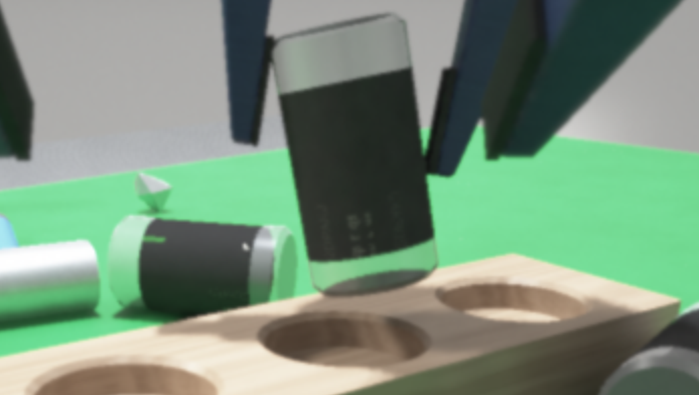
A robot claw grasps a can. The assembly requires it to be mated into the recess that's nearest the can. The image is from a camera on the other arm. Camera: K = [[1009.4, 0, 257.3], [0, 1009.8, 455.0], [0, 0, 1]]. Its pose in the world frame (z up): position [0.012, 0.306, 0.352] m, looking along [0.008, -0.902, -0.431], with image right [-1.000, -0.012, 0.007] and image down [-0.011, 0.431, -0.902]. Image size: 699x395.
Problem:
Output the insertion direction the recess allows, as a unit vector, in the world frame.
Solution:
[0.00, 0.00, -1.00]
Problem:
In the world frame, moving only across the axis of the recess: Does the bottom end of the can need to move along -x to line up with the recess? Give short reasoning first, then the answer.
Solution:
Move right ≈ -7.4 mm, along [-1.00, 0.09, 0.00]
Move to the far side ≈ -7.1 mm, along [-0.09, -1.00, 0.00]
x: -7.4 × -1.0 + -7.1 × -0.09 = 8.0 mm
Answer: No
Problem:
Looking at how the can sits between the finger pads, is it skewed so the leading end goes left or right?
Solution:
Right
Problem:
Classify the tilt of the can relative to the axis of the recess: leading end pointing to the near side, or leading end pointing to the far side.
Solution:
Near side
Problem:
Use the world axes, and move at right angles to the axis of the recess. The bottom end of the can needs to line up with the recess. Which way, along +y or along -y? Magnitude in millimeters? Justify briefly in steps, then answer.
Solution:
Move right ≈ -7.4 mm, along [-1.00, 0.09, 0.00]
Move to the far side ≈ -7.1 mm, along [-0.09, -1.00, 0.00]
y: -7.4 × 0.09 + -7.1 × -1.0 = 6.4 mm
Answer: +y, 6.4 mm
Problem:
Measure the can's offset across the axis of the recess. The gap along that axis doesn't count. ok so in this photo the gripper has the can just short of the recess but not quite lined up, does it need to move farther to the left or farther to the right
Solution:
farther to the left
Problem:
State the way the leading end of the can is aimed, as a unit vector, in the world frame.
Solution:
[-0.20, 0.10, -0.97]
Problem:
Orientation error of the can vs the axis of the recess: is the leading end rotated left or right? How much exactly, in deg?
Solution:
Right, 12 degrees
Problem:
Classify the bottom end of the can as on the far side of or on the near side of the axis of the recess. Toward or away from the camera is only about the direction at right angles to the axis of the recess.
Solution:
Far side
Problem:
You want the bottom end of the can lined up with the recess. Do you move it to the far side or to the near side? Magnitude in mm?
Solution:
Near side, 7.1 mm
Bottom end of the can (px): (376,282)
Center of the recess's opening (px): (343,337)
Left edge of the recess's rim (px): (263,333)
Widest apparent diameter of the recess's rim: 161 px
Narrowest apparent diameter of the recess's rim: 52 px
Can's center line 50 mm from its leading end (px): (343,73)
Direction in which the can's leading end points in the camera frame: [0.19, 0.93, 0.33]
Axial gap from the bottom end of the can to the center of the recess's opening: 12.2 mm
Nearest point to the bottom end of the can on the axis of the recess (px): (346,289)
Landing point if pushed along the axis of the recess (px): (373,329)
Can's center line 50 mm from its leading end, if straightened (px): (388,69)
